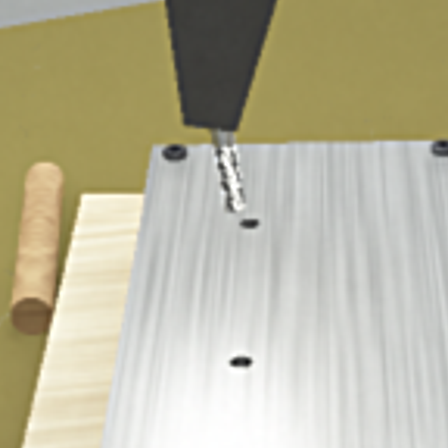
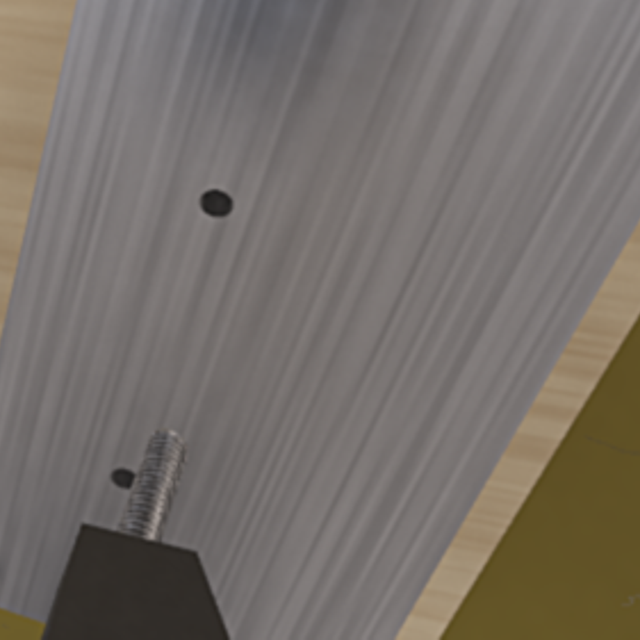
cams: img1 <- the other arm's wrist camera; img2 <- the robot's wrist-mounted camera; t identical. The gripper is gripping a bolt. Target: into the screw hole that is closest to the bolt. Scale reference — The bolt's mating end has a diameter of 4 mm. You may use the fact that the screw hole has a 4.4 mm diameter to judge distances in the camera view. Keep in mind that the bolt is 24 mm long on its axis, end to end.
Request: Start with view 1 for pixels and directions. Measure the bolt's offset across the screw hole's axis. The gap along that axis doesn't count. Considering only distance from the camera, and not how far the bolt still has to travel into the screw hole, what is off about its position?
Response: It is too close to the camera

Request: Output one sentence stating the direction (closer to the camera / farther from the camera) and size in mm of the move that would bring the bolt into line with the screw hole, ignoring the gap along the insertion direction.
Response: Move it 3 mm farther from the camera.

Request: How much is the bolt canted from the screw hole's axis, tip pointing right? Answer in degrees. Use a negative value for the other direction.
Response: 7

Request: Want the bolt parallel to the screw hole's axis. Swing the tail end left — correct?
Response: no

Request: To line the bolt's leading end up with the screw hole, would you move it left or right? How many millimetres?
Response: 0 mm

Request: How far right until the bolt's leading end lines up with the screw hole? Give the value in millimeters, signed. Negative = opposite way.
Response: 0
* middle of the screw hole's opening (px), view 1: (241, 362)
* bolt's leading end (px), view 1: (234, 207)
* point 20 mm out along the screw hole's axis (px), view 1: (237, 266)
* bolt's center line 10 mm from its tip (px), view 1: (225, 154)
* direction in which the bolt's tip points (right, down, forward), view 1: [0.18, 0.90, 0.39]
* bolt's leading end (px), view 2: (169, 445)
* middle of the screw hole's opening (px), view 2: (216, 203)
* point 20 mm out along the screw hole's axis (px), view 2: (195, 319)
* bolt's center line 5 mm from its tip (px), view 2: (154, 487)
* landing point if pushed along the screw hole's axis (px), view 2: (210, 222)
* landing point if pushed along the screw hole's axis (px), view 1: (240, 371)

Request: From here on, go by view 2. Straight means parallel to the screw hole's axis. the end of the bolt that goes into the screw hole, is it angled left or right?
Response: right
